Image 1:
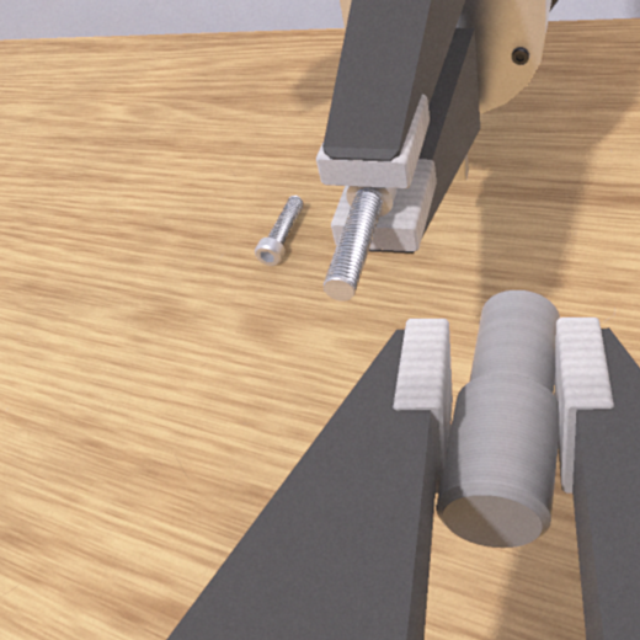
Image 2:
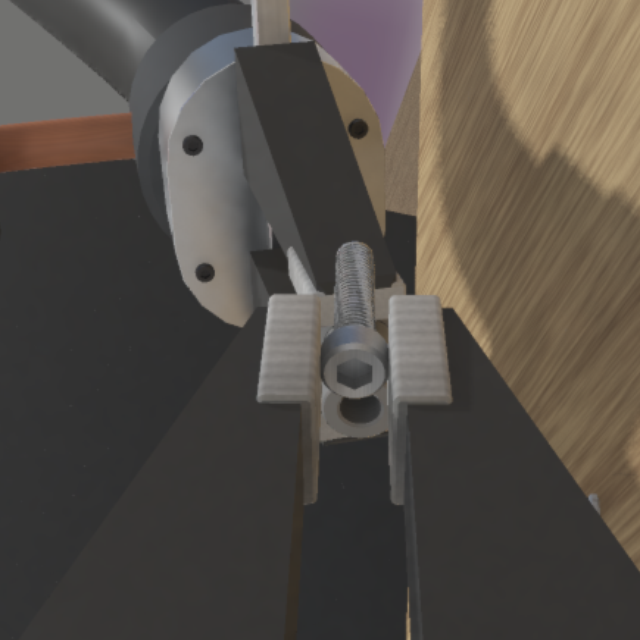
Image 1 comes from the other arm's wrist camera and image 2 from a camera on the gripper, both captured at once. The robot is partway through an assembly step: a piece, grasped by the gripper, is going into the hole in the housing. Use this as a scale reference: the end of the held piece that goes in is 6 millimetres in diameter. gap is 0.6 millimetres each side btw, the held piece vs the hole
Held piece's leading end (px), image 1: [338, 290]
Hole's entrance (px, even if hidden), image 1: [521, 316]
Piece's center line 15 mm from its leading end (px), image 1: [357, 234]
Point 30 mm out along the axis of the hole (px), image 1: [536, 205]
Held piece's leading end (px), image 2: [354, 256]
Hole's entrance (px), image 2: [360, 409]
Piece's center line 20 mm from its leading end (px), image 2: [354, 330]
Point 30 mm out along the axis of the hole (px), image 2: [360, 535]
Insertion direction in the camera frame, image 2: [0.02, -0.55, 0.83]
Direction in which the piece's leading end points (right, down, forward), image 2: [0.02, -0.55, 0.83]
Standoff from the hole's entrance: 2.8 mm
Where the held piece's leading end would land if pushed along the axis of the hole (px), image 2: [354, 247]
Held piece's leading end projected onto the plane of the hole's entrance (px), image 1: [335, 301]

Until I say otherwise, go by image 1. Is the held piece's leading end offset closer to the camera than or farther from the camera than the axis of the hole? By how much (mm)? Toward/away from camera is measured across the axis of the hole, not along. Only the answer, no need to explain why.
7.3 mm farther

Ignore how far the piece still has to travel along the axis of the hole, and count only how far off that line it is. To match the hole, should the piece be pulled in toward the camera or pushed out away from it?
Pulled in

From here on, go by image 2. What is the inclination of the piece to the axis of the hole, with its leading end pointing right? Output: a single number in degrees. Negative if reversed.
0.0
